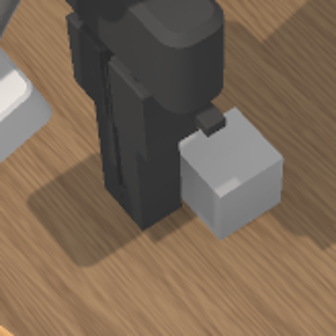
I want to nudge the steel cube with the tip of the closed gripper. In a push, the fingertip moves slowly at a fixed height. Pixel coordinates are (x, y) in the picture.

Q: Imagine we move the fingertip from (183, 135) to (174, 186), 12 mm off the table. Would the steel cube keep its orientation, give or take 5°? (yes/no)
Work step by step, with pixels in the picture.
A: In the picture, it goes mostly down.
The center of mass is at (227, 174). Projected to the push's height, it's at (227, 181).
The push's line passes left of the center of mass.
Pushing down, left of the center of mass, turns it counterclockwise.
Answer: no
